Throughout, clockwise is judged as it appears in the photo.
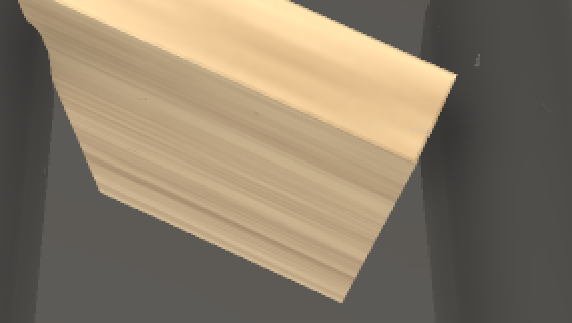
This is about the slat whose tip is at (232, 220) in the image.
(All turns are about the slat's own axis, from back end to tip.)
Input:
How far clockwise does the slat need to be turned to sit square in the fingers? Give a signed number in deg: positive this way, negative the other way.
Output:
-24.9

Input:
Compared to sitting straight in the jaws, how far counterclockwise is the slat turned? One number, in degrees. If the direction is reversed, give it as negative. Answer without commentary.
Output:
-24.9
